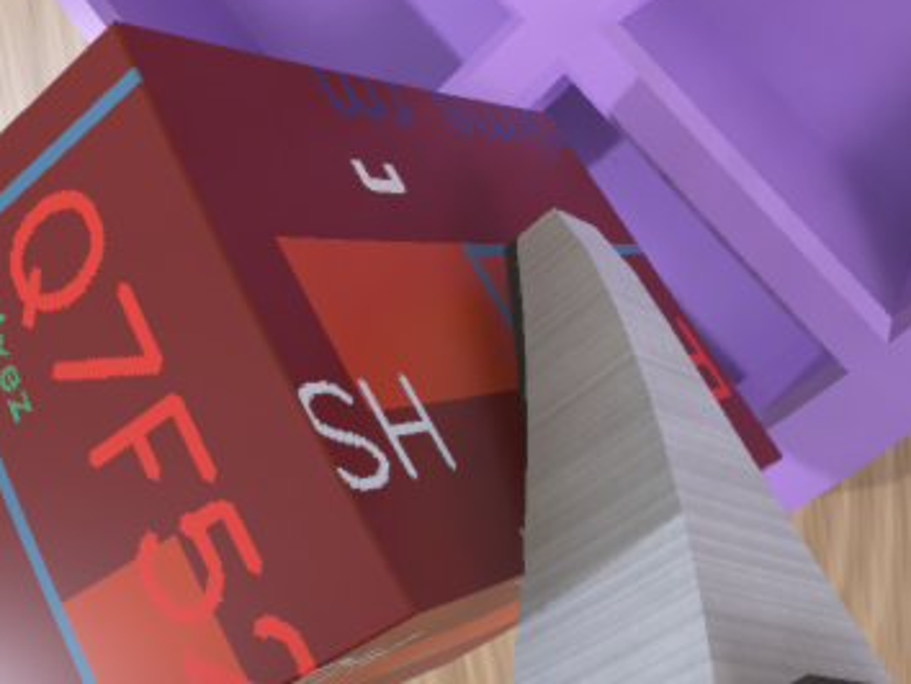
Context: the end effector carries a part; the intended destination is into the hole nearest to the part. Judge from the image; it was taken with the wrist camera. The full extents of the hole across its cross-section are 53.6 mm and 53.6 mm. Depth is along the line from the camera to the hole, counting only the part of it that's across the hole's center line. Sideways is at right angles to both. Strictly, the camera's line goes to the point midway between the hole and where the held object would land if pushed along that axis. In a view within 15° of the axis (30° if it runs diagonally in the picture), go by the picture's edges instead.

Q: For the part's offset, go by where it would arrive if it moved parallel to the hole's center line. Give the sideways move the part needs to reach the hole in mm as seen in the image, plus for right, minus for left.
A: -0.7 mm
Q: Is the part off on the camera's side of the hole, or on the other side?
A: the camera's side
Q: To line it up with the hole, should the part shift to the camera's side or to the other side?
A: the other side
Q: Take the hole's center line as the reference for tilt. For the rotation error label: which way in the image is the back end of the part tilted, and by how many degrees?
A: Left, 17°
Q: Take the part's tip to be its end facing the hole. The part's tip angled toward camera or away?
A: away
